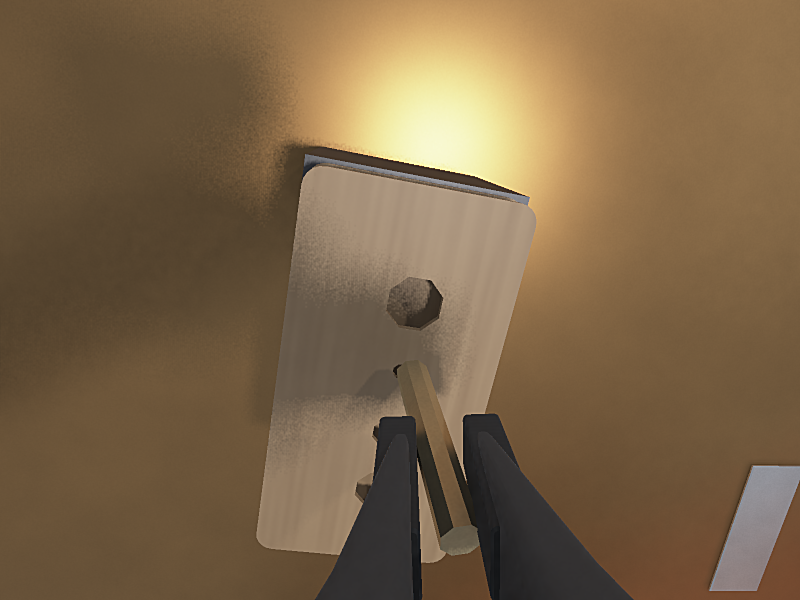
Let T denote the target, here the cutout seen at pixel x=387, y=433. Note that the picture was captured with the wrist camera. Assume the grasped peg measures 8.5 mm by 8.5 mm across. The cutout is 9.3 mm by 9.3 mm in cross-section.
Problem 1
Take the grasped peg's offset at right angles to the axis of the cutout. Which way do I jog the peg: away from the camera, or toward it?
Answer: away
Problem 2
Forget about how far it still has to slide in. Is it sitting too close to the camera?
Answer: Yes
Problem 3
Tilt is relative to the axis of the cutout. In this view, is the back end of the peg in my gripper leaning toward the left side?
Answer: No
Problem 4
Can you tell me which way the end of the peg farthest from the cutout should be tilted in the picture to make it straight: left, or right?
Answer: Left
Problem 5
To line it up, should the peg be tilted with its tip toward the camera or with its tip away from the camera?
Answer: Tilt it 10.9° with its tip away from the camera.
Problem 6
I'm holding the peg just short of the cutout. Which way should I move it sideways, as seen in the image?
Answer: Left.
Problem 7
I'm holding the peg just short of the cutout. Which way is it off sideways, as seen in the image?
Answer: Right.
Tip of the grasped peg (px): [411, 372]
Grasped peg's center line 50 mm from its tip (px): [455, 520]
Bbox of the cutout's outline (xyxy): [372, 420, 402, 446]
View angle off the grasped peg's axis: 38.0°
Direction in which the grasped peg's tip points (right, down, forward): [-0.15, -0.49, 0.86]
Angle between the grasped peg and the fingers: 18.9°
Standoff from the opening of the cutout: 9.5 mm
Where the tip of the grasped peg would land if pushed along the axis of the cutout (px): [408, 358]
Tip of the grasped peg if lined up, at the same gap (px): [389, 450]
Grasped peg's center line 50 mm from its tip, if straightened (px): [438, 487]
